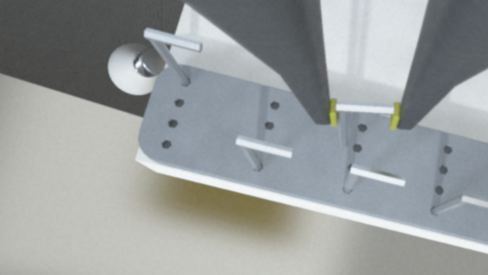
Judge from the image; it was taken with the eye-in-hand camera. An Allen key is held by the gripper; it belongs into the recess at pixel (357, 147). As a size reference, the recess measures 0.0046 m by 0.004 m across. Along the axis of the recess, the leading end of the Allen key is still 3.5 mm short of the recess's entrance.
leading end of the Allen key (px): (344,144)
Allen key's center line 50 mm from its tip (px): (342,107)
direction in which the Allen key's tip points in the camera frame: [-0.02, 0.16, 0.99]
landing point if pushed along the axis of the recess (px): (343,146)

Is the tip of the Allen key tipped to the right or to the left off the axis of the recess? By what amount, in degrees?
right, 4°

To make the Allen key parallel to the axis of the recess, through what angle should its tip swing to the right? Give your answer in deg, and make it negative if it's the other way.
-4

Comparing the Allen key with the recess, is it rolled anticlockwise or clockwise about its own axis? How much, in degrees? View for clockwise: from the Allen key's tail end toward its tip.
Hard to tell from this view: probably between 1° clockwise and 27° anticlockwise. A closer look or another angle would help.

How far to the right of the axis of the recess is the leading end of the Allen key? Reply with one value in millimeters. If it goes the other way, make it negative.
-6.4
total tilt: 4°
